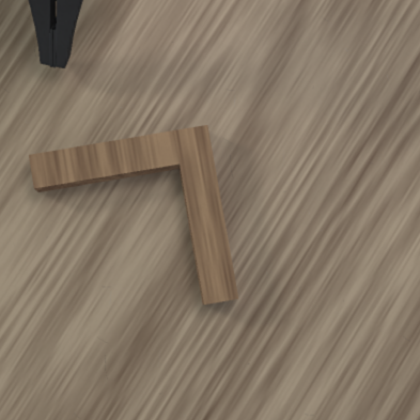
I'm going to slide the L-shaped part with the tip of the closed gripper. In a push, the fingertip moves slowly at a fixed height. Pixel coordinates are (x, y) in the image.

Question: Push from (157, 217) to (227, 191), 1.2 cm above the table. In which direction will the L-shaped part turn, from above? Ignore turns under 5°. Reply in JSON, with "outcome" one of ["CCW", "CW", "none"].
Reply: {"outcome": "CCW"}
